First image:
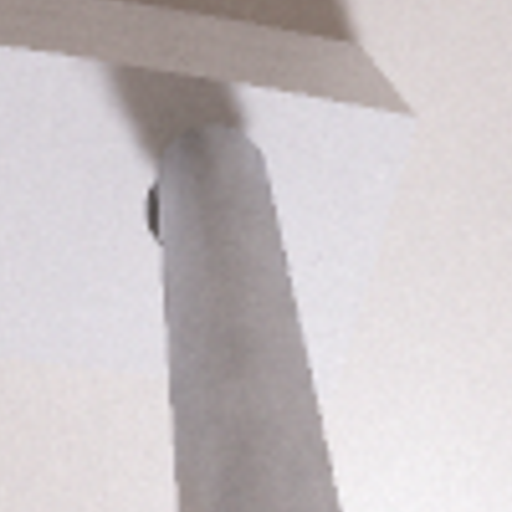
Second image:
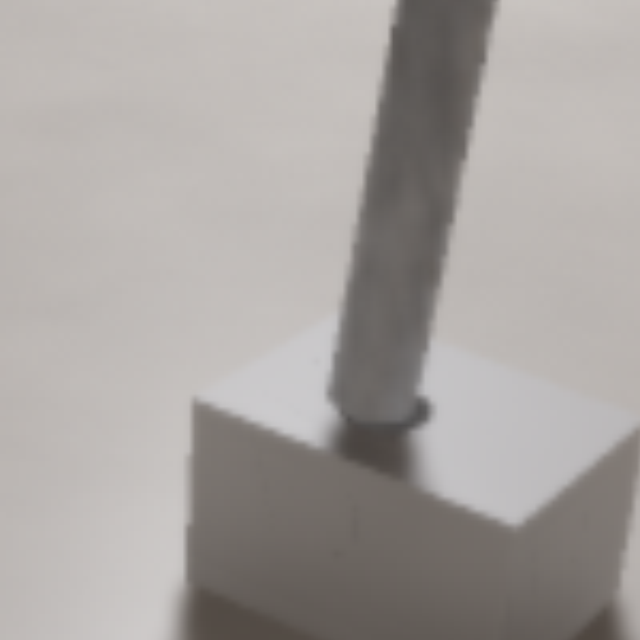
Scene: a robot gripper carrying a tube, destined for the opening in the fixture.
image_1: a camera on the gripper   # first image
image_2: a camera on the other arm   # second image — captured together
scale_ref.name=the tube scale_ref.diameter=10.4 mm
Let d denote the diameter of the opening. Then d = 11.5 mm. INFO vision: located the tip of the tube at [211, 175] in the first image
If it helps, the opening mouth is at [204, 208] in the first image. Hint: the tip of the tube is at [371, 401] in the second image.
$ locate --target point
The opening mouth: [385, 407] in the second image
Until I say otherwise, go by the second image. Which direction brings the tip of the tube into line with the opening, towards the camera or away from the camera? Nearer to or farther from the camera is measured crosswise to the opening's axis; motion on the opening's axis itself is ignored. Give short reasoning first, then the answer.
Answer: The second image: tip at [371, 401], opening at [385, 407]
The first image: tip at [211, 175], opening at [204, 208]
Let g be the gap along the axis, d the offset away from the second image's camera, and s the offset to the right in the second image
s ≈ -1.7 mm
In the second image it looks 0.6 mm out along the axis: 0.88 g + 0.48 d = 0.6
In the first image it looks -2.7 mm out along the axis: 0.4 g + 0.92 d + 0.02 s = -2.7
Solving: g = 3.0 mm, d = -4.2 mm
=> Away
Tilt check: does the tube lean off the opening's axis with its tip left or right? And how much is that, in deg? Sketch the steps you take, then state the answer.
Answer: Tip at [371, 401]
30 mm back along its center line: [416, 161]
If it were straight, that would be at [393, 160]
The difference has a component of 22.7 px right
At about 9.17 px/mm, that's 22.7 / 9.17 = 2.5 mm
Its back end leans asin(2.5 / 30) = 5° that way, so its tip points left
=> 5° left
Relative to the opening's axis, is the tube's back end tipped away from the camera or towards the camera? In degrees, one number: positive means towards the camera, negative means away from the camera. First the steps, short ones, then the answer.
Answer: If it were straight, the tube would be seen about 61° from end-on
It's seen about 63° from end-on
Its back end leans 63 - 61 = 2° away from the camera, so its tip points towards the camera
=> -2
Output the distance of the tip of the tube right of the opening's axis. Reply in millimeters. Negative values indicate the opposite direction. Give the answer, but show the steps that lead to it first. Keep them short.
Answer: Tip at [371, 401], opening at [385, 407]
Gap along the axis ≈ 3.0 mm
Pushed straight in, it lands at [369, 423]
Its miss has a component of 14.3 px left
Scale that way ≈ 8.52 px/mm
Offset = 14.3 / 8.52 = 1.7 mm
=> -1.7
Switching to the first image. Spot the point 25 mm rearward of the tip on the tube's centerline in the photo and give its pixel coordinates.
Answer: [229, 305]
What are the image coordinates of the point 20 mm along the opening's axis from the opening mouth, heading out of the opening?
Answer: [233, 297]
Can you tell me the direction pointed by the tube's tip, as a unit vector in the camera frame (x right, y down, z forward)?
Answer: [-0.10, -0.64, 0.76]
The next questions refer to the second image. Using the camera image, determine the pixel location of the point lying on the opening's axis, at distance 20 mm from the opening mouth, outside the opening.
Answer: [400, 254]
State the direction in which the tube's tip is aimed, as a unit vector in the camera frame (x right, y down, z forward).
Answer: [-0.19, 0.86, 0.47]
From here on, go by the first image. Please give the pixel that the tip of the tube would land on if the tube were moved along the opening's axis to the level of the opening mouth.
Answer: [207, 164]
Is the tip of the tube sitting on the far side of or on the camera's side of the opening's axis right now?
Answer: Camera's side
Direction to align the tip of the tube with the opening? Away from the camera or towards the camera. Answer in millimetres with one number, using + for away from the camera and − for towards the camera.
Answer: 4.3
